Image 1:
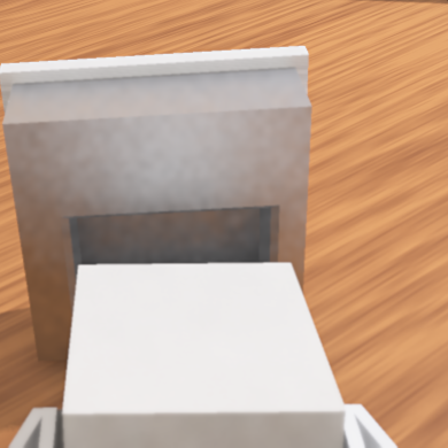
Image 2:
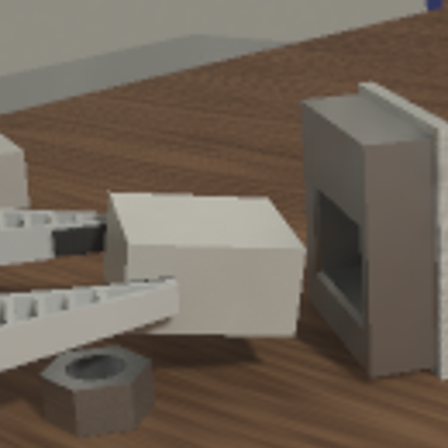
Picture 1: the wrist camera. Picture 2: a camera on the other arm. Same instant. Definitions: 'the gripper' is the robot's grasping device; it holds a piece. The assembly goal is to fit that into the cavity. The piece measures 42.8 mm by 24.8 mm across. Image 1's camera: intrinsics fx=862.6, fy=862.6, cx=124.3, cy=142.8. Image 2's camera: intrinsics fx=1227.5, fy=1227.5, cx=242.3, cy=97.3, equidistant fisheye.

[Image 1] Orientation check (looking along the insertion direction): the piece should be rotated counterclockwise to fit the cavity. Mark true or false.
True
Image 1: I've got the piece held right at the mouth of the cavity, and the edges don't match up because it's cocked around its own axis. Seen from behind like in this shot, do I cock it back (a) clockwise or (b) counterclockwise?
b
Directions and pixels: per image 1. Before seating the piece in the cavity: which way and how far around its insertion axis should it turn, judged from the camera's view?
counterclockwise 3°
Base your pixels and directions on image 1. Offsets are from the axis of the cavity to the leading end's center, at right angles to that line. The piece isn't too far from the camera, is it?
Yes, it is.
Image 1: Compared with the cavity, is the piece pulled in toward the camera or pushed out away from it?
Pushed out
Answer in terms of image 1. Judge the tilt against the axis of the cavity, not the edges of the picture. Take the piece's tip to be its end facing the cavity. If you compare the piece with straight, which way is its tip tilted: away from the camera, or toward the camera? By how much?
Away from the camera, 9 degrees
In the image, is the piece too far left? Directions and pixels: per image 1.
No
